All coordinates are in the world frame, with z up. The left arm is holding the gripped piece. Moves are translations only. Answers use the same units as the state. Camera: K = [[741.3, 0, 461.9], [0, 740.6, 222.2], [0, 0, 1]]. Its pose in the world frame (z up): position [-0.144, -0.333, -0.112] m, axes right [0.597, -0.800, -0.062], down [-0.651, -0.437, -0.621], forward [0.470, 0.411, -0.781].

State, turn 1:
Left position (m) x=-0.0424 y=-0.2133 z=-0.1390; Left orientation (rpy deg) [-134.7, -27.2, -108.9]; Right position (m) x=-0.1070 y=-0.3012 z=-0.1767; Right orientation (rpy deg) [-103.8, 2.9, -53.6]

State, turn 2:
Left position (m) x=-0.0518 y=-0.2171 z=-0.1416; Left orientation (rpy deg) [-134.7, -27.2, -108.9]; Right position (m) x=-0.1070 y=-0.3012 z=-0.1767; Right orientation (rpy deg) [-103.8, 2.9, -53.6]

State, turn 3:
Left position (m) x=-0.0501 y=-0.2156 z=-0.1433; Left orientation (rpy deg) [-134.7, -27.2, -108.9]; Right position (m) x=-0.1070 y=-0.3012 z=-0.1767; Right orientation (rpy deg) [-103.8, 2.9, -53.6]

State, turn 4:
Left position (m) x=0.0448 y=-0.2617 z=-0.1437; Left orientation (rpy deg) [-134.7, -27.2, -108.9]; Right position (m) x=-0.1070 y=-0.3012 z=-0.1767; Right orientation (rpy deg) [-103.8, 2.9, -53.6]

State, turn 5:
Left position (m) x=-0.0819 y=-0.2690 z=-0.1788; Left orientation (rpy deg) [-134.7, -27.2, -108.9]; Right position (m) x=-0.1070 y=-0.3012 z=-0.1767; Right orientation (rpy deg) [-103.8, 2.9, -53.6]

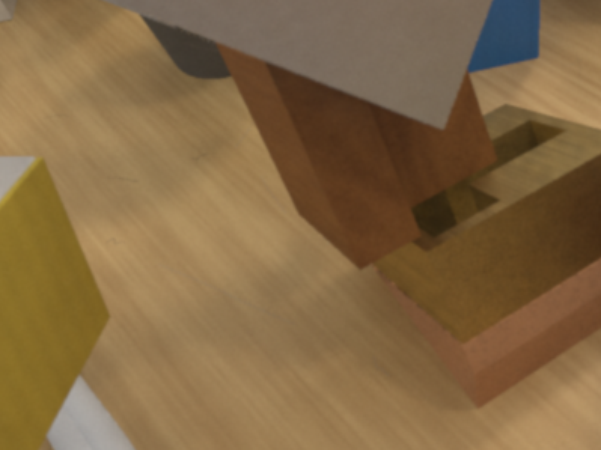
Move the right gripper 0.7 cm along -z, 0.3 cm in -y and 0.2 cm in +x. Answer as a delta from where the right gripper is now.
x=0.0020 y=-0.0030 z=-0.0070
